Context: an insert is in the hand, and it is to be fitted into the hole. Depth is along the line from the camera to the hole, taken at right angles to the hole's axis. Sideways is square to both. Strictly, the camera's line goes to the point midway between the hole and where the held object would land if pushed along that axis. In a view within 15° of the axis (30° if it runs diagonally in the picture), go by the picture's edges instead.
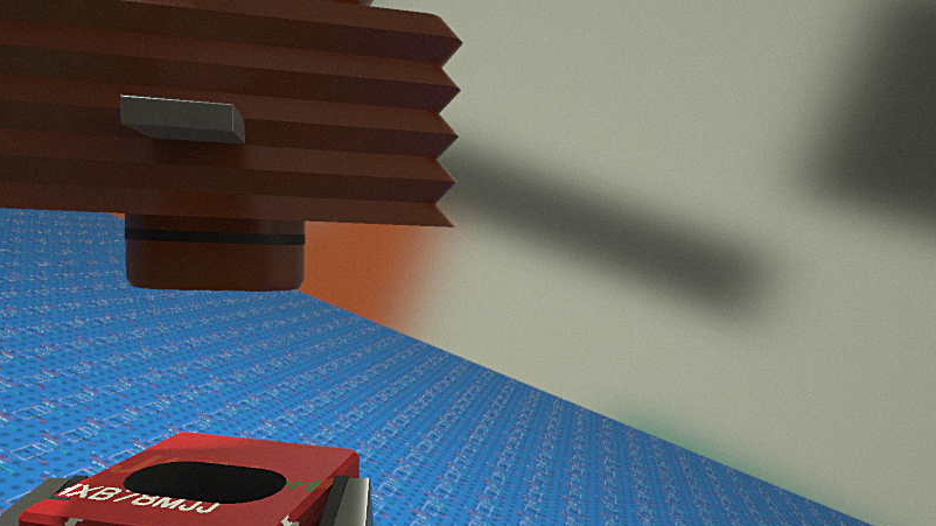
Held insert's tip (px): (218, 286)
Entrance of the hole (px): (206, 480)
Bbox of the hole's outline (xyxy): [122, 461, 286, 503]
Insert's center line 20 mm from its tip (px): (217, 126)
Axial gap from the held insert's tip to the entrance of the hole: 26.4 mm
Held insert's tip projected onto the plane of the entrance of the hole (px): (219, 482)

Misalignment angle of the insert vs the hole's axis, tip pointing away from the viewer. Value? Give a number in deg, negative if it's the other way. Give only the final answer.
0

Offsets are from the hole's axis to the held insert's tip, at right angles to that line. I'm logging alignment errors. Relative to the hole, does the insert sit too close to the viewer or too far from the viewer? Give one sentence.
It sits too close to the viewer.

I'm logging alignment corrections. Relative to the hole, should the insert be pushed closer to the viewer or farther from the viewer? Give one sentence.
It should be pushed farther from the viewer.

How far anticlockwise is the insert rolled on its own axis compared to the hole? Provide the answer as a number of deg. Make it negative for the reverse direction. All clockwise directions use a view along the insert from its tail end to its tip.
23

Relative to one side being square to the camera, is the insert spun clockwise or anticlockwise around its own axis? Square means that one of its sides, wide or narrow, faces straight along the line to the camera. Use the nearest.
Clockwise
